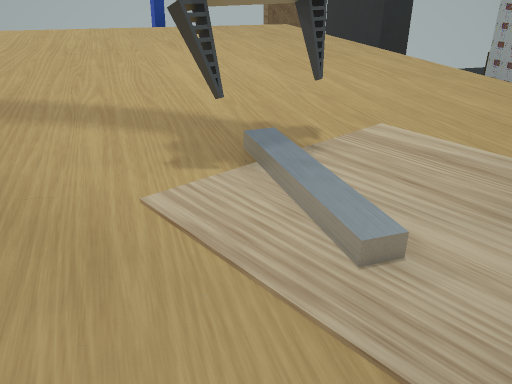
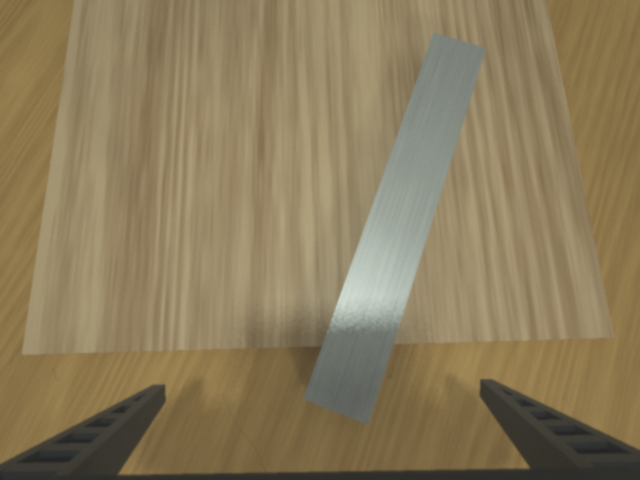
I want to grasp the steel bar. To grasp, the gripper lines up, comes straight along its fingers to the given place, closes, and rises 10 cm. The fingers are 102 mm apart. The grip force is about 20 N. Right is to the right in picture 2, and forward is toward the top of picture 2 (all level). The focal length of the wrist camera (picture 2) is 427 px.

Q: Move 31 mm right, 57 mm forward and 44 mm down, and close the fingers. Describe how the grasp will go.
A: It swings in the fingers, since they grip too far from its center of mass.

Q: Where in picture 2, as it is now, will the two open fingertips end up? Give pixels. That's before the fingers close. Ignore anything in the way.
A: (277, 253) and (500, 250)
